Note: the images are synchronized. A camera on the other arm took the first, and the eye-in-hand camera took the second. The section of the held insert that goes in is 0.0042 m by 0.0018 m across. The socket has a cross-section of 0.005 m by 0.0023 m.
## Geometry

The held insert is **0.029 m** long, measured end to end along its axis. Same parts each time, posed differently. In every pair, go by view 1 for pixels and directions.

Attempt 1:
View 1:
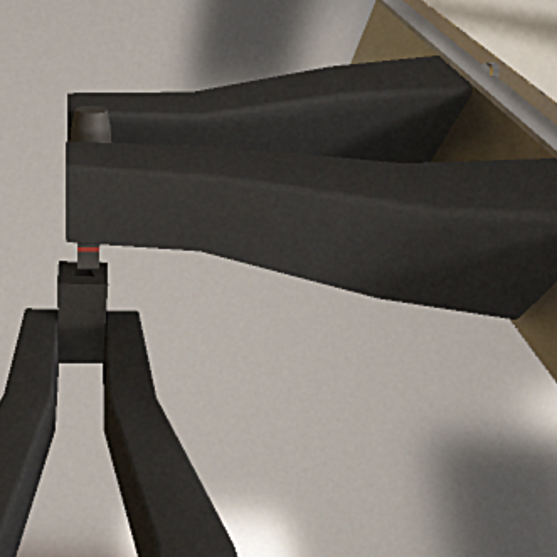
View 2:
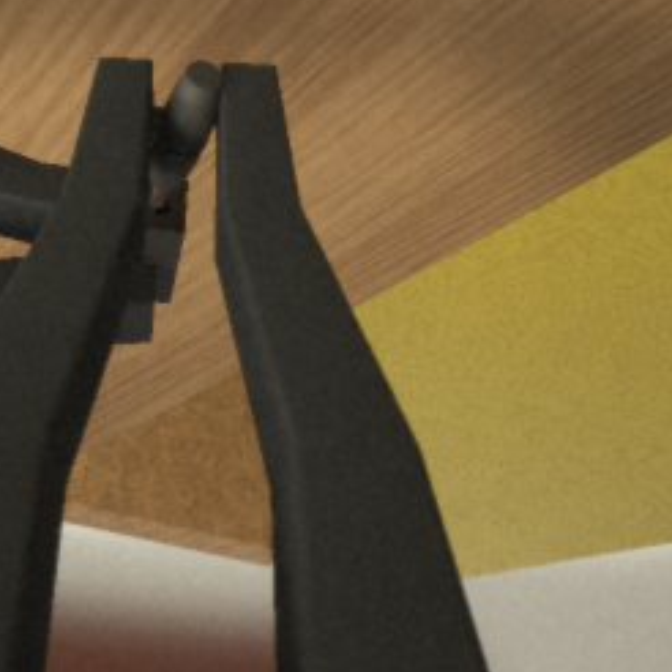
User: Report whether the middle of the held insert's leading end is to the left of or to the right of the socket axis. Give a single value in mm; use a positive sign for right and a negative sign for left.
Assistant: +1.0
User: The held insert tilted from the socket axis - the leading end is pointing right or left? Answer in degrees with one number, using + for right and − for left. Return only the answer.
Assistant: 0
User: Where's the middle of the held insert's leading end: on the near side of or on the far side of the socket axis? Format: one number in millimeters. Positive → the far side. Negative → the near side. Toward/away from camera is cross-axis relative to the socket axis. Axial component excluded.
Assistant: -1.1
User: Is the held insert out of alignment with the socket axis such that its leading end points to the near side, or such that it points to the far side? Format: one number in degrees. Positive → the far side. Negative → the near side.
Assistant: -7
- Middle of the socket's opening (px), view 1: (82,272)

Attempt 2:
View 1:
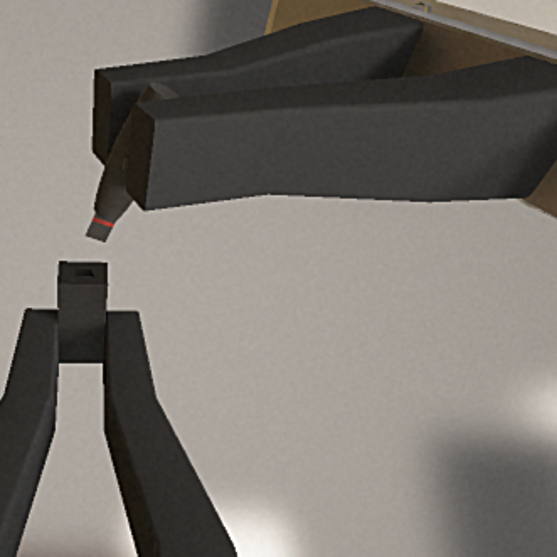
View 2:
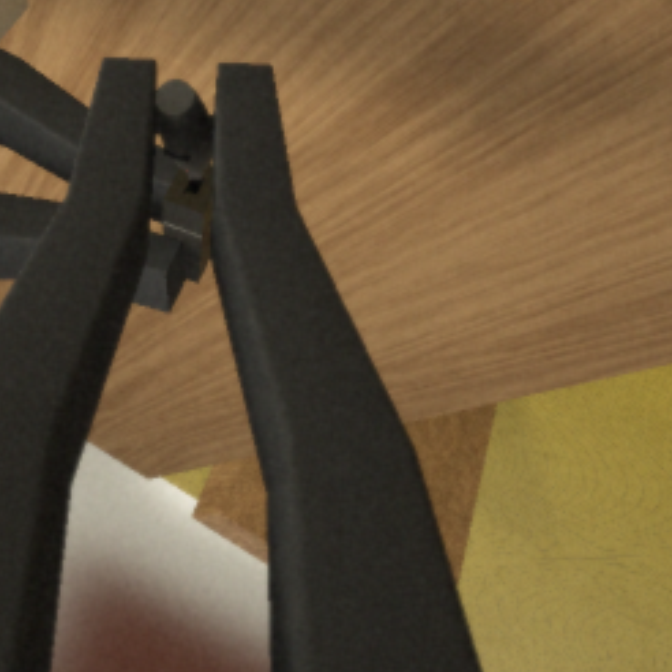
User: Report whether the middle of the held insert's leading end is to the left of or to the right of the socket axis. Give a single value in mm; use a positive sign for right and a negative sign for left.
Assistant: +2.2
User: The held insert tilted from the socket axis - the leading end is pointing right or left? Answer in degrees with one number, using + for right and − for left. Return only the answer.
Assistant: -20
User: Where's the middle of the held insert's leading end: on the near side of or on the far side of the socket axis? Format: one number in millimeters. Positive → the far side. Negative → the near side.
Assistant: +1.4
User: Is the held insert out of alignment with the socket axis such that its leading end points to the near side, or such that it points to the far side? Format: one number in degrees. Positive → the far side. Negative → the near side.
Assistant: +1
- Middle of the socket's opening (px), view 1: (82,272)

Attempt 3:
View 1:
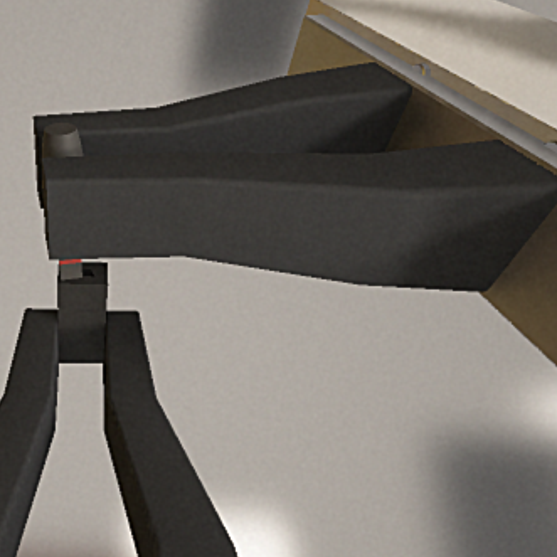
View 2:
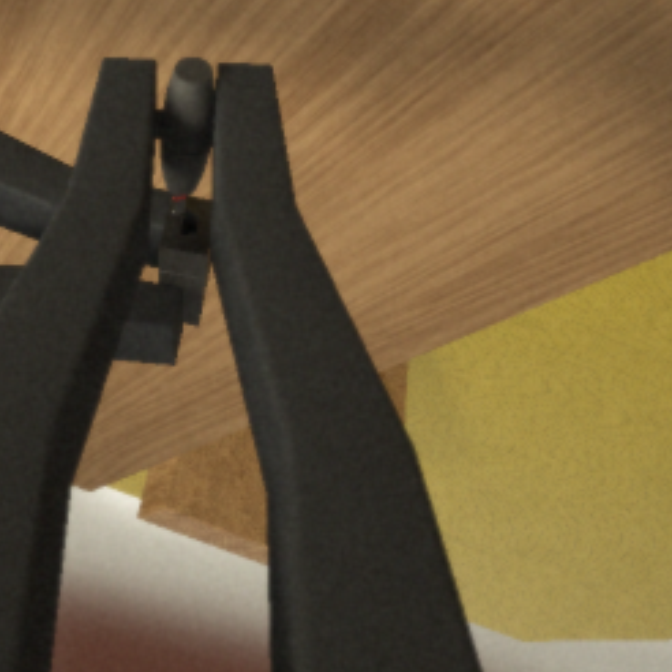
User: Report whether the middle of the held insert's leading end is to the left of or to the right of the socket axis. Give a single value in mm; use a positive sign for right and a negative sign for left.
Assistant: -2.4
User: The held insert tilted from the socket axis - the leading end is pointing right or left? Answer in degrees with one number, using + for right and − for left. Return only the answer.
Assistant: +3
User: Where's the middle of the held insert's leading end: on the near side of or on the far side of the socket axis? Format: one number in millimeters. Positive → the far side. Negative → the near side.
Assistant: -2.2
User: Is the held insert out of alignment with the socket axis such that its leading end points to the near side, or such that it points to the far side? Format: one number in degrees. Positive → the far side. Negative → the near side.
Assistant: -1
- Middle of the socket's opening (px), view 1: (82,272)
